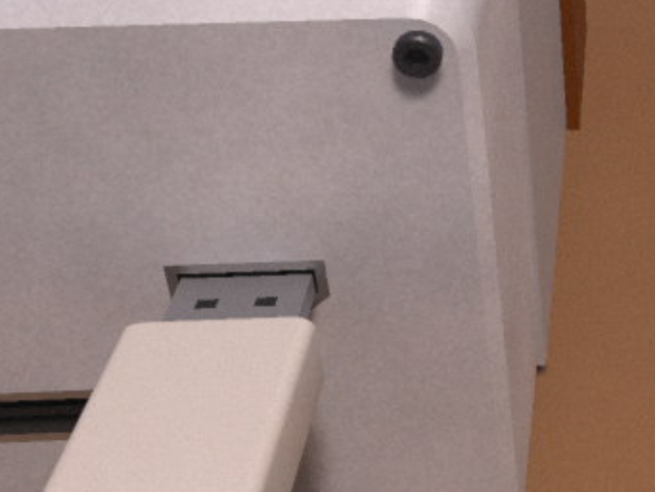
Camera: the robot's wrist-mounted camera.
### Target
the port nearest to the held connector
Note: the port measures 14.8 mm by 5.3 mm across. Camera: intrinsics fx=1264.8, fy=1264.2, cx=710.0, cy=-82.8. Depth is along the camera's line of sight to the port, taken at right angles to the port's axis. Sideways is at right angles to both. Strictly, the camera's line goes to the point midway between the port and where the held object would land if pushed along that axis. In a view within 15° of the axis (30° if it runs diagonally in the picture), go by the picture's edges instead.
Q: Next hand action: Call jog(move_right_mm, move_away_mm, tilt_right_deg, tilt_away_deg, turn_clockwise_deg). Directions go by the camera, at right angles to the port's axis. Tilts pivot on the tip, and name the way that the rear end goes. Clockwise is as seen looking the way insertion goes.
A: jog(-0.2, 0.1, 0, 0, 0)

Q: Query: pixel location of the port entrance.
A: (249, 290)

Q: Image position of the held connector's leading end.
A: (250, 291)

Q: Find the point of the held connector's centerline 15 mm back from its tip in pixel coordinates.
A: (209, 397)

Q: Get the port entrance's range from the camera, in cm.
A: 15.3 cm

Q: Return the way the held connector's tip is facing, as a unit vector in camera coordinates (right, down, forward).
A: [-0.05, -0.43, 0.90]

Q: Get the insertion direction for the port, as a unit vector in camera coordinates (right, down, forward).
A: [-0.05, -0.43, 0.90]

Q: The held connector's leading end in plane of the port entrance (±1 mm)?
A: Yes

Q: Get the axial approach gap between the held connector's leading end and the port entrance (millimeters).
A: 0.2 mm

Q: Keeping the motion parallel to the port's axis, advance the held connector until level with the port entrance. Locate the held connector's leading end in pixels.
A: (251, 290)
